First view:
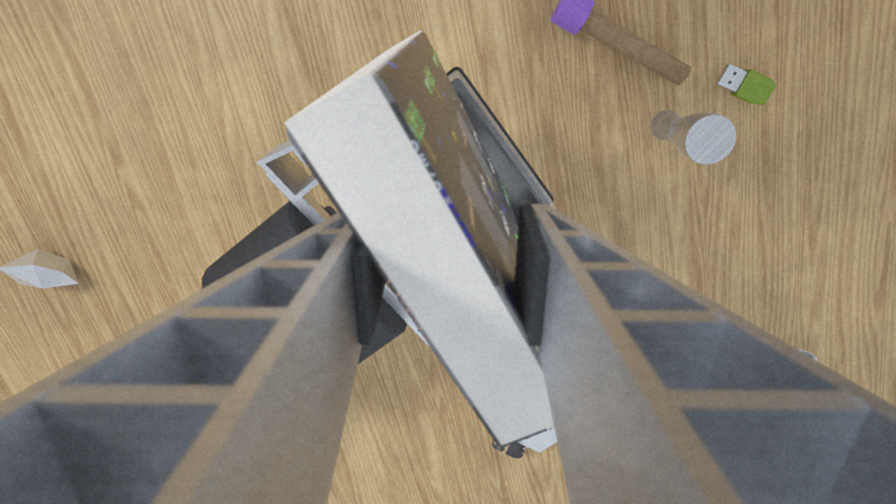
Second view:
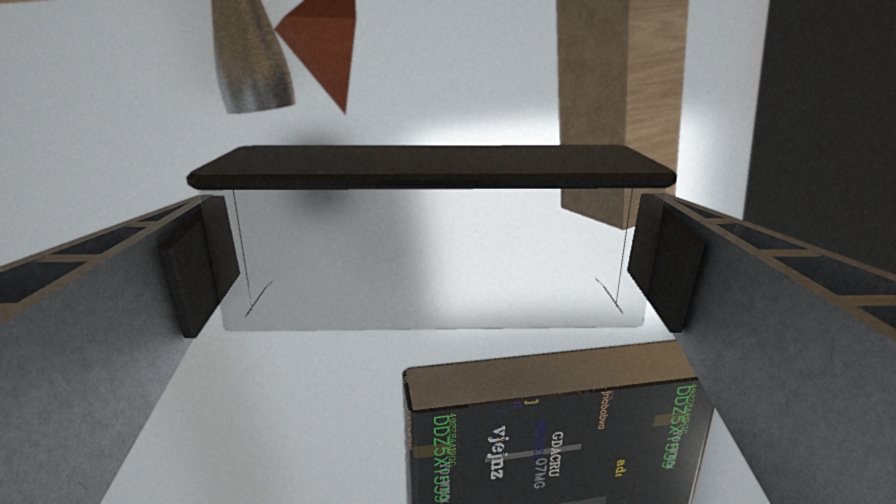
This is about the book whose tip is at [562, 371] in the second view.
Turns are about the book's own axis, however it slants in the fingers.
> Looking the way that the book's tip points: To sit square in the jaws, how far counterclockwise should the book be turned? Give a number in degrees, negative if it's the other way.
-29
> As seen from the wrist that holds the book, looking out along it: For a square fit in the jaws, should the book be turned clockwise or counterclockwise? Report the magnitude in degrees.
clockwise, 29 degrees
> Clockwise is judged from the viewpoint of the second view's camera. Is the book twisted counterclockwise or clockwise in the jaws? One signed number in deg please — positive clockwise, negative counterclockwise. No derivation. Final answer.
29
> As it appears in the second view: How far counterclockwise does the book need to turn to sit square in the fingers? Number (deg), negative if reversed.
29
